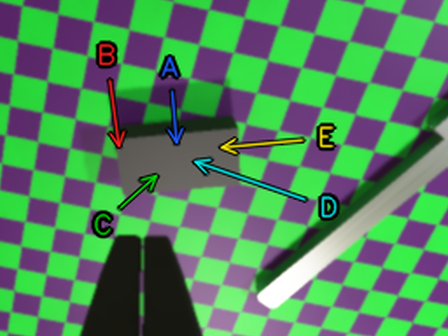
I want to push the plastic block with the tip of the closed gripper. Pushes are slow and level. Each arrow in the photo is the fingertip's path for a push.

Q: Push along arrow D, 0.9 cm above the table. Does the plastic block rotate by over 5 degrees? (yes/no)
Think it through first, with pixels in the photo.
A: The push goes from [305, 199] to [195, 161].
In the photo, it goes mostly left.
The center of mass is at [177, 155].
The push's line passes through the center of mass.
Pushing left, through the center of mass, slides it with almost no turn.
Answer: no
